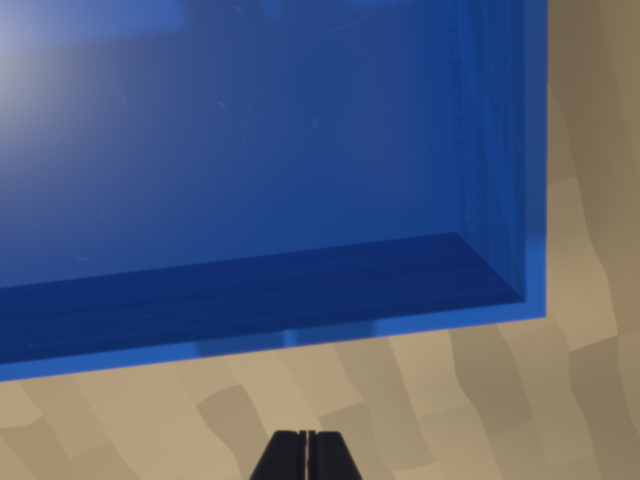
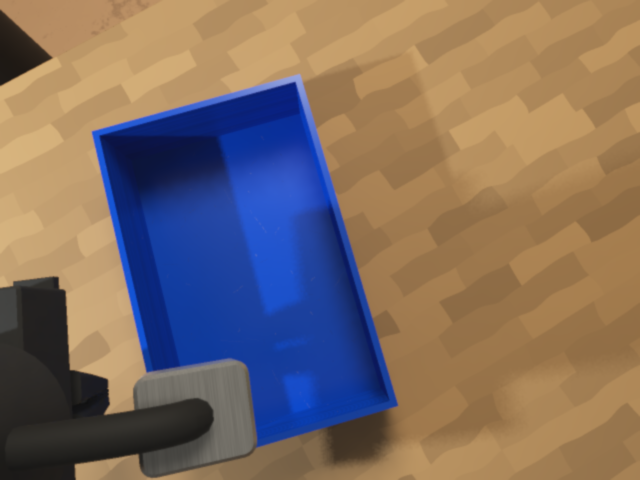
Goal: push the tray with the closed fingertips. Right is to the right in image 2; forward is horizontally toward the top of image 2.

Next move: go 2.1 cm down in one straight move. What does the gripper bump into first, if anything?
Nothing
